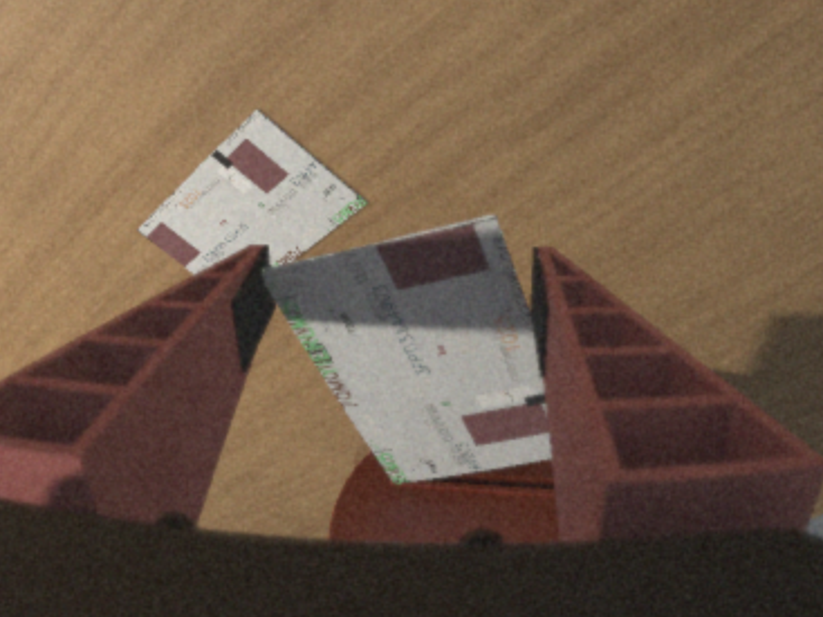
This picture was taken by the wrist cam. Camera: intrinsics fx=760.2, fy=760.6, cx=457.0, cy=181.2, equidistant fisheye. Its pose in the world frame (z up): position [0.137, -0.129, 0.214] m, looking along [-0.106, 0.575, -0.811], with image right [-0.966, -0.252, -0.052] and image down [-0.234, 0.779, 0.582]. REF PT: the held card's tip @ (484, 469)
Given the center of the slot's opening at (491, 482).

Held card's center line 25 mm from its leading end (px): (458, 418)
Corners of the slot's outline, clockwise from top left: (398, 470), (583, 483), (584, 490), (397, 477)
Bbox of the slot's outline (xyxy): [397, 470, 584, 490]
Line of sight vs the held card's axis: 36.9°
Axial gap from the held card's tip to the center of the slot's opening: 12 mm
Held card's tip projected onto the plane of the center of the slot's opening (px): (480, 490)
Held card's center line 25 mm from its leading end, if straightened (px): (493, 417)

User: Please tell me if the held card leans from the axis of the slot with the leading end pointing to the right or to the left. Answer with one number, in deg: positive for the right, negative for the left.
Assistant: 21.3

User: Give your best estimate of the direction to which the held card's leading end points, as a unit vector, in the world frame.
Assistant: [-0.53, 0.85, 0.01]

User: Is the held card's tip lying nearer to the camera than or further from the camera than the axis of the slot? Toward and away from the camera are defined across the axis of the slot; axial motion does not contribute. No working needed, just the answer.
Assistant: Nearer

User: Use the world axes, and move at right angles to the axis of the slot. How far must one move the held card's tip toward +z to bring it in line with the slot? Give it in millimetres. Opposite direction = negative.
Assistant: -3

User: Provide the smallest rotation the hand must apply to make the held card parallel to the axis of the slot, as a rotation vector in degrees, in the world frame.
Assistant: [0, 0, -21]
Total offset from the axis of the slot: 4 mm
